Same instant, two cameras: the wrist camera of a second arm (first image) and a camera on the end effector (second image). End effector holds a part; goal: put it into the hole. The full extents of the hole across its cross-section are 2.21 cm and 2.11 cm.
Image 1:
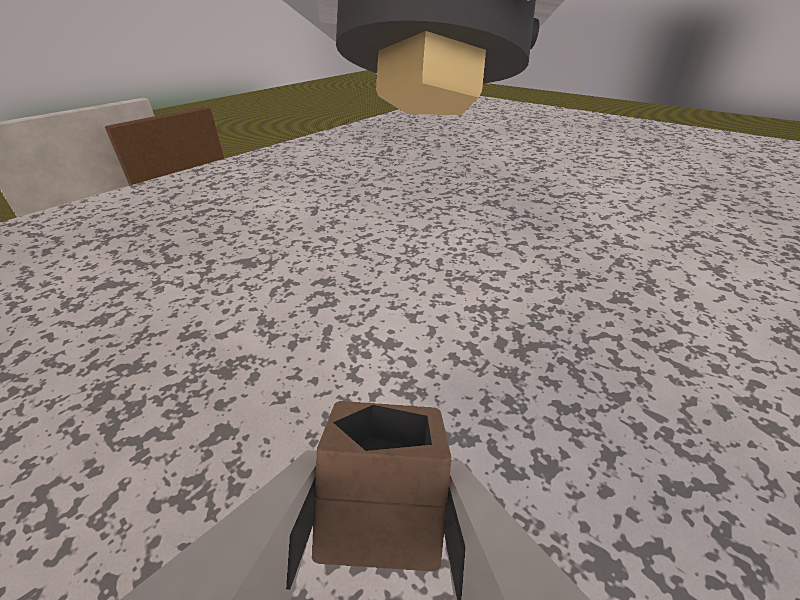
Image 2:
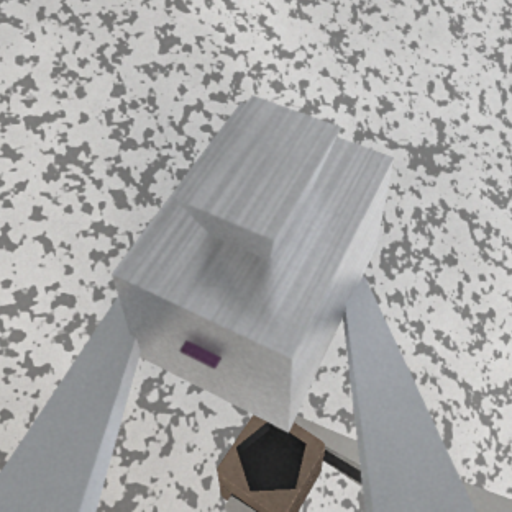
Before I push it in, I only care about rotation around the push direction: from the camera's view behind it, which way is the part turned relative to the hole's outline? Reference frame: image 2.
Counterclockwise
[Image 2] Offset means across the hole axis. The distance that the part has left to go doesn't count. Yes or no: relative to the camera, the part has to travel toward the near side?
Yes
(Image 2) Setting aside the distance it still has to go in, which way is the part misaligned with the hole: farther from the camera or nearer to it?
Farther
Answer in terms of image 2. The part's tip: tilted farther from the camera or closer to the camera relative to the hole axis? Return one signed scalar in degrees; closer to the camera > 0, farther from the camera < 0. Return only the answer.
0
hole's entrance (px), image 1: (386, 426)
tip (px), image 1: (429, 102)
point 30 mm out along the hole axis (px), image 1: (396, 289)
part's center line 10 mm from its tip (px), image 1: (433, 49)
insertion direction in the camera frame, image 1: [-0.07, 0.99, 0.15]
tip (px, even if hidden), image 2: (264, 338)
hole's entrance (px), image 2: (271, 457)
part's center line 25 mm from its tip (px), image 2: (263, 286)
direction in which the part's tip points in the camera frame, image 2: [-0.01, 0.69, 0.73]
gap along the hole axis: 68.1 mm
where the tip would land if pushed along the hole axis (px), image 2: (266, 437)
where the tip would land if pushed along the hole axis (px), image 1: (404, 418)
